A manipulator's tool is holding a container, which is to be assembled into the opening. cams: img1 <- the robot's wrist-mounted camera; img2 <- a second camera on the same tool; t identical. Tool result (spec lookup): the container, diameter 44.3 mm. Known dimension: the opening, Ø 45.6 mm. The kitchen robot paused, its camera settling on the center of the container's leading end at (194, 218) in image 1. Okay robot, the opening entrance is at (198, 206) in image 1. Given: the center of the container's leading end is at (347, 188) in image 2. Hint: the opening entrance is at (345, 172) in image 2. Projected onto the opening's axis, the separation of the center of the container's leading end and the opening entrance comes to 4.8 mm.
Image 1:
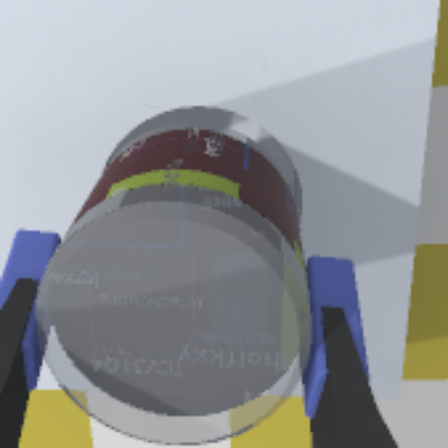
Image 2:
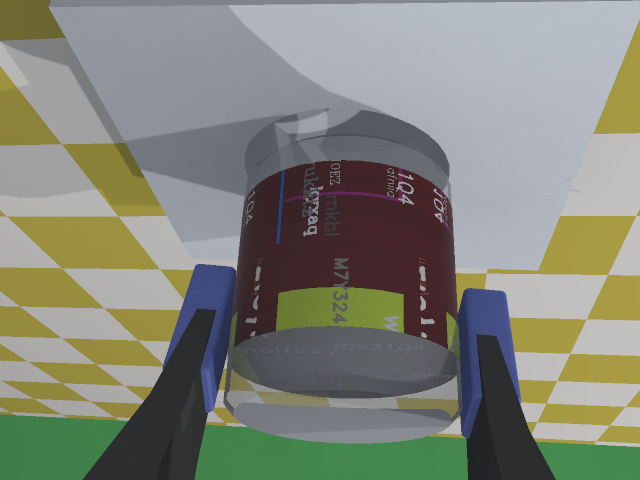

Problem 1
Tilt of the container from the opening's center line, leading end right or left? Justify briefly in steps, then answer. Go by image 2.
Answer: Leading end at (347, 188)
50 mm back along its center line: (341, 417)
If it were straight, that would be at (330, 416)
The difference has a component of 11.7 px right
At about 5.39 px/mm, that's 11.7 / 5.39 = 2.2 mm
Its rear end leans asin(2.2 / 50) = 3° that way, so its leading end points left
So: Left

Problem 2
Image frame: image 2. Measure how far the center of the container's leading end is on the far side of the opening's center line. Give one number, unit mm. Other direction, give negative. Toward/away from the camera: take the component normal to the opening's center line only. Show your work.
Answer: Image 2: leading end at (347, 188), opening at (345, 172)
Image 1: leading end at (194, 218), opening at (198, 206)
Let g be the gap along the axis, d the offset away from image 2's camera, and s the offset to the right in image 2
s ≈ 0.7 mm
In image 2 it looks 3.4 mm out along the axis: 0.84 g + 0.55 d = 3.4
In image 1 it looks 2.8 mm out along the axis: 0.36 g - 0.93 d - 0.01 s = 2.8
Solving: g = 4.8 mm, d = -1.2 mm
So: -1.2

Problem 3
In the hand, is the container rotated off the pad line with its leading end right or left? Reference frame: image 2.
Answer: Left
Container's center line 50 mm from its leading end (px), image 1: (169, 335)
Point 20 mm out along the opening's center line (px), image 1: (195, 242)
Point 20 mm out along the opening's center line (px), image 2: (339, 252)
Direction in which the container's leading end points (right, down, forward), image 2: [0.04, -0.88, 0.46]
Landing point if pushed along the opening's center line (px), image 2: (349, 170)
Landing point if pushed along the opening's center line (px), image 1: (195, 210)

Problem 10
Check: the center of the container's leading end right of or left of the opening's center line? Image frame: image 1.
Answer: Left
